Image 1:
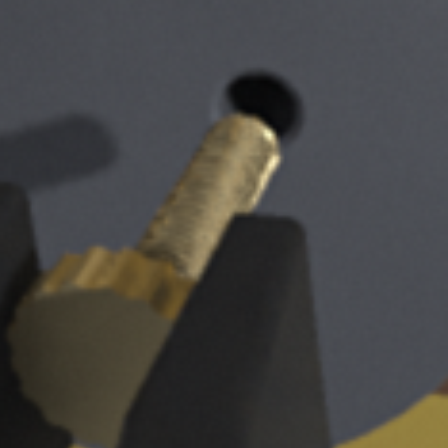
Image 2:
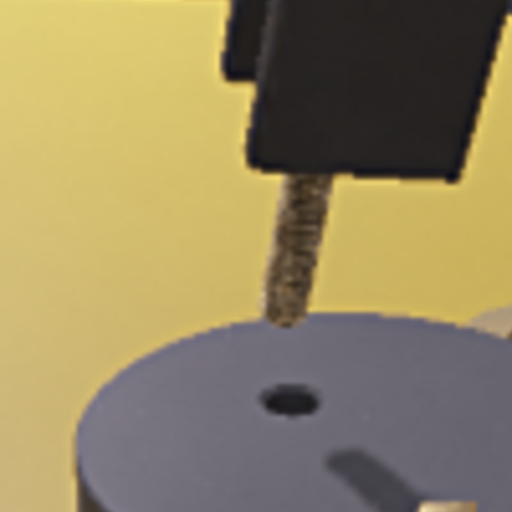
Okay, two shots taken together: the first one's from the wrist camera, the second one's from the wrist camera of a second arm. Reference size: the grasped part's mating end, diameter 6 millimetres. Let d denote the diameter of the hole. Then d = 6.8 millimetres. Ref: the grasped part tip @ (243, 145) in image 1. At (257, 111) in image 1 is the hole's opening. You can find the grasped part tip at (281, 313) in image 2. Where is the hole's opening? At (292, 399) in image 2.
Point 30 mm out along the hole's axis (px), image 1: (221, 253)
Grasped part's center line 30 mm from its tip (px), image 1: (125, 348)
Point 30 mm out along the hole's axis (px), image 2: (294, 166)
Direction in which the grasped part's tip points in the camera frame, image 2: [-0.20, 0.84, 0.50]
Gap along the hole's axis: 0.0116 m
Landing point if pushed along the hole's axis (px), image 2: (281, 400)
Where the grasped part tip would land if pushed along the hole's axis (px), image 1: (255, 97)
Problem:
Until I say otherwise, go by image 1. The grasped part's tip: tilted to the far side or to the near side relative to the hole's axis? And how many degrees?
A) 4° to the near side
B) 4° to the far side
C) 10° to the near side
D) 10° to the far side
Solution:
C
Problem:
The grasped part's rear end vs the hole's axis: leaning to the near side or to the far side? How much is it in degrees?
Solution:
Far side, 10°
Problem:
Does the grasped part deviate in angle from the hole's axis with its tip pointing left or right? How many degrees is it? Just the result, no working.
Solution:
Right, 8°
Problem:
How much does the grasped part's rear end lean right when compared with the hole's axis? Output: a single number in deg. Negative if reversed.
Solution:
-8
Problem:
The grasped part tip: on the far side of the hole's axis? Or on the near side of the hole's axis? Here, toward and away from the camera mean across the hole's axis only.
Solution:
Near side
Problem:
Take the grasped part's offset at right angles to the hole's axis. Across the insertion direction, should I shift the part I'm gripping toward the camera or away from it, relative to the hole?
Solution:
I should shift it away from the camera.
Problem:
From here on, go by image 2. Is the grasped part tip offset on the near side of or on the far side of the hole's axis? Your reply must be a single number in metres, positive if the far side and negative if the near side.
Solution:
-0.0003
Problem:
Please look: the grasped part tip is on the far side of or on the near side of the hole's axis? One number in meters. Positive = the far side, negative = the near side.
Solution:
-0.0003
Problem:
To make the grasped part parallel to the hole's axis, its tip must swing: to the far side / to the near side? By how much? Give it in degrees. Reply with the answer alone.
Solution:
Near side, 9°
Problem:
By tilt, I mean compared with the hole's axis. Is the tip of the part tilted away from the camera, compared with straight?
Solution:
Yes
